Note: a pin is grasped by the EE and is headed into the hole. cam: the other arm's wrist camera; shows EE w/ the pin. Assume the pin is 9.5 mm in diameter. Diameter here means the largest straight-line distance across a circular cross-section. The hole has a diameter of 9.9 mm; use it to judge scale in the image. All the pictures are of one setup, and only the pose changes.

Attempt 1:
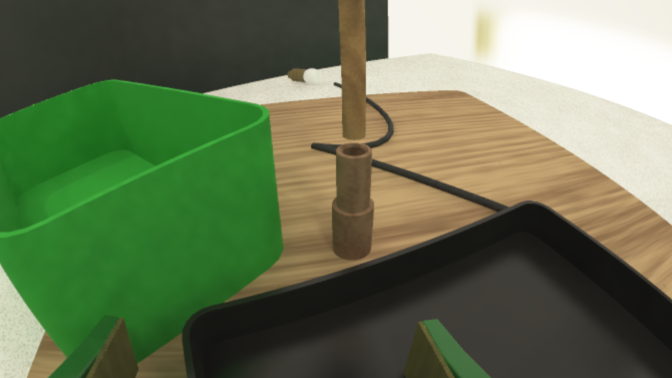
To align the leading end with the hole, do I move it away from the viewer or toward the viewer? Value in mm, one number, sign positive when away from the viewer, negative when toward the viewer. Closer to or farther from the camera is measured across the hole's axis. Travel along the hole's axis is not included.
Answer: 0.0
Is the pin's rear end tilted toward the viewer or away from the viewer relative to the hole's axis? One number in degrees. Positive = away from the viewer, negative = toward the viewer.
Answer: 0
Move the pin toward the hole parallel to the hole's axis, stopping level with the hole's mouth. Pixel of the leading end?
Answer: (353, 149)
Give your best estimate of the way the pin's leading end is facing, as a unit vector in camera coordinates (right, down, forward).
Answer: [0.07, 0.88, 0.47]

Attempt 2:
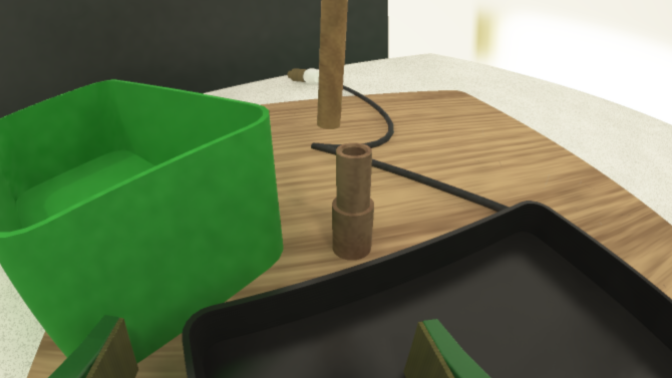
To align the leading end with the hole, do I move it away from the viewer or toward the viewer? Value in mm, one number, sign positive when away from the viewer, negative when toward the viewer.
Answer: -1.0
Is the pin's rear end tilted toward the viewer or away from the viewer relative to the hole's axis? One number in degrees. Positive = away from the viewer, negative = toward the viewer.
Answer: -3
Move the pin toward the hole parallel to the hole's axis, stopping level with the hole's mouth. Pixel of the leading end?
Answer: (329, 148)
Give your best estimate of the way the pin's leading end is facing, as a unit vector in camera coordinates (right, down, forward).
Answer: [-0.01, 0.85, 0.52]

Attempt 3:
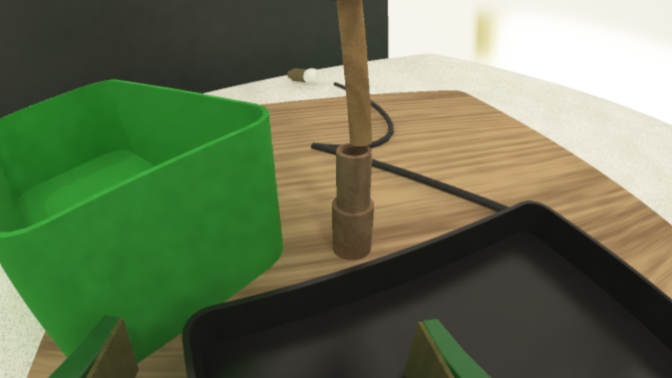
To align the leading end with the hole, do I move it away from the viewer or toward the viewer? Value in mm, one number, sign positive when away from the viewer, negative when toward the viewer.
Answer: -3.4
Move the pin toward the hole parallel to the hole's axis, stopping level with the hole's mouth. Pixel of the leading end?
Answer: (361, 146)
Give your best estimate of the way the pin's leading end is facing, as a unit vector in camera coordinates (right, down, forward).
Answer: [0.13, 0.88, 0.46]

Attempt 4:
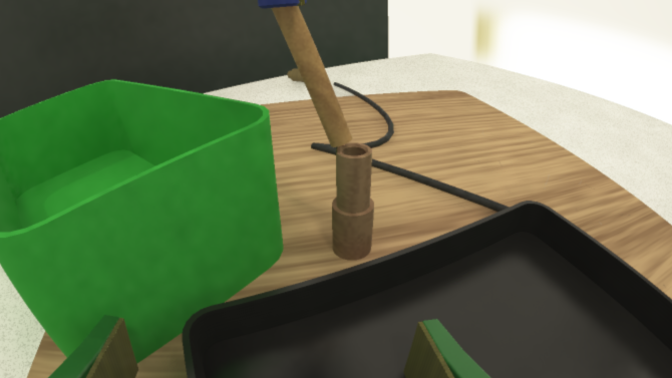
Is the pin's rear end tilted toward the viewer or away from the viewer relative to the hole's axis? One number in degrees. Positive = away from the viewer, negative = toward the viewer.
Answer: 2
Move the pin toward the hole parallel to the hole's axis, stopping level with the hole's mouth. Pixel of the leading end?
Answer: (341, 149)
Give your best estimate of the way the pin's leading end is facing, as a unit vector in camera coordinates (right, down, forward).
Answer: [0.39, 0.84, 0.37]

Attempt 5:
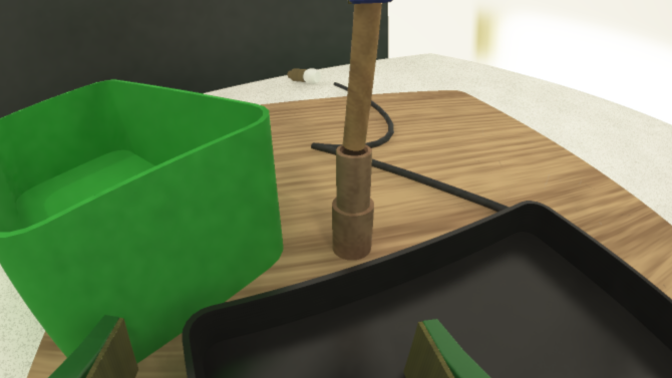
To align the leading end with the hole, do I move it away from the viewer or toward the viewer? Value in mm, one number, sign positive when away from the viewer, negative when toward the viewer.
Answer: -1.9
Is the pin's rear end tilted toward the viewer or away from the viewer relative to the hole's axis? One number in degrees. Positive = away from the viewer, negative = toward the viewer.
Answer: -7
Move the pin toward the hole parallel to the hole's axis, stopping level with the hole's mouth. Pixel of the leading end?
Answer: (353, 147)
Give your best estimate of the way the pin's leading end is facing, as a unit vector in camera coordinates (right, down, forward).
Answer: [-0.01, 0.81, 0.59]

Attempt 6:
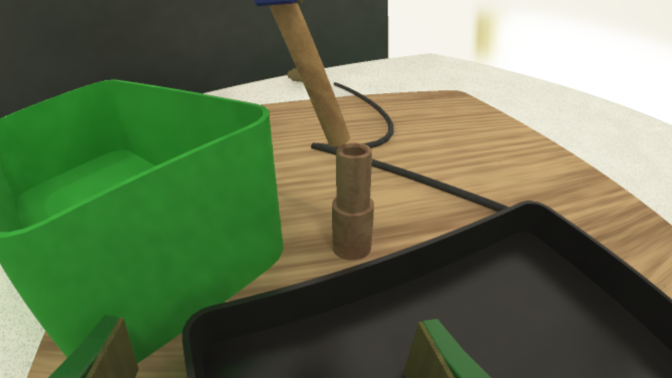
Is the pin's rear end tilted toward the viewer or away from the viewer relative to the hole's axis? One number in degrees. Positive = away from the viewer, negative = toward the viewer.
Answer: -6
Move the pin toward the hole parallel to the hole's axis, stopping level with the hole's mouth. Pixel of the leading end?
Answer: (339, 149)
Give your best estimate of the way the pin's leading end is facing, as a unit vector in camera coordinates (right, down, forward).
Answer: [0.38, 0.78, 0.49]

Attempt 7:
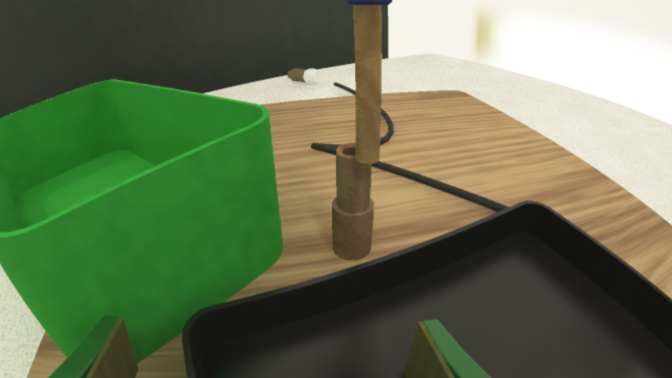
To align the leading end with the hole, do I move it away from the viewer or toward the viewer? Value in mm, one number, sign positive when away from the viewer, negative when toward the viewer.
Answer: 8.4
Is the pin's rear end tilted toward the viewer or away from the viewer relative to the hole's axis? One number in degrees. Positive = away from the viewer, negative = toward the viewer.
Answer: 0
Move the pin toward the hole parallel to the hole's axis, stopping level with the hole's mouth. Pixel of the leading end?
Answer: (367, 158)
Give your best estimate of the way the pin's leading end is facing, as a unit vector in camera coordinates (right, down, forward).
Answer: [0.07, 0.88, 0.47]

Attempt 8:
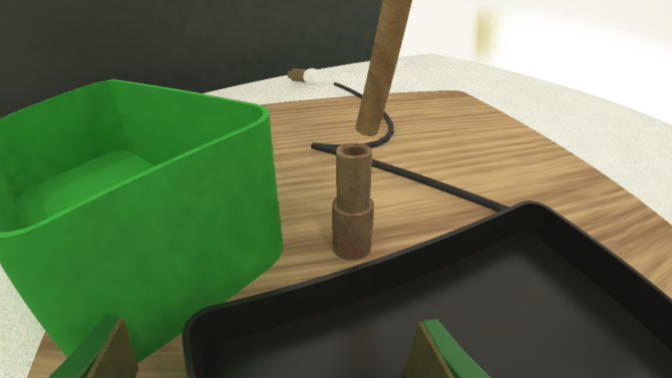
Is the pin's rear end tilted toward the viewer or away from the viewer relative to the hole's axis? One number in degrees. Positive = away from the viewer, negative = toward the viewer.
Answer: -13
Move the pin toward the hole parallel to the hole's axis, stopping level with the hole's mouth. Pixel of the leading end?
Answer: (366, 149)
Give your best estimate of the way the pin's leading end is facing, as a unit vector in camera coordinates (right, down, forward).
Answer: [-0.09, 0.73, 0.68]
